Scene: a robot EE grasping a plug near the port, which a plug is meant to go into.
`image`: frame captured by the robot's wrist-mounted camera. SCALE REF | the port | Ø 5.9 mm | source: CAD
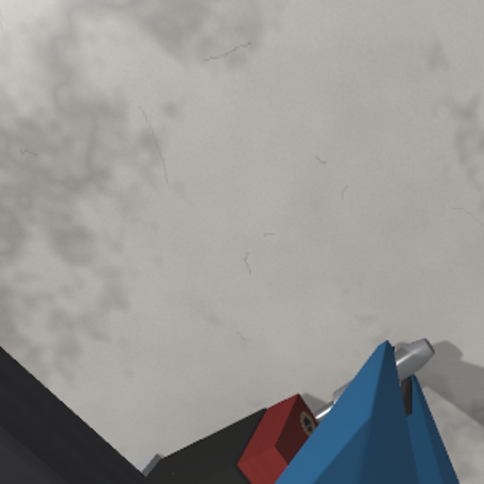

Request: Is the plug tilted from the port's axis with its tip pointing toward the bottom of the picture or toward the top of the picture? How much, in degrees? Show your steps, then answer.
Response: Tip at (317, 419)
50 mm back along its center line: (428, 346)
If it were straight, that would be at (437, 360)
The difference has a component of 16.4 px toward the top of the picture
At about 2.76 px/mm, that's 16.4 / 2.76 = 5.9 mm
Its rear end leans asin(5.9 / 50) = 7° that way, so its tip points toward the bottom of the picture
Final answer: Down, 7°

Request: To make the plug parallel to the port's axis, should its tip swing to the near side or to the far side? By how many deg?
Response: Near side, 4°

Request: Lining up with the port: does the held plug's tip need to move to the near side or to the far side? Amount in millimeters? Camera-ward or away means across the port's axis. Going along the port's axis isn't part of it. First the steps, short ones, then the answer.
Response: Tip at (317, 419), port at (308, 424)
Gap along the axis ≈ 3.9 mm
Pushed straight in, it lands at (308, 423)
Its miss has a component of 0.6 px to the far side
Scale that way ≈ 1.17 px/mm
Offset = 0.6 / 1.17 = 0.5 mm
Final answer: Near side, 0.5 mm

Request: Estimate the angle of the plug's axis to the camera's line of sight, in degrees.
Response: 64°
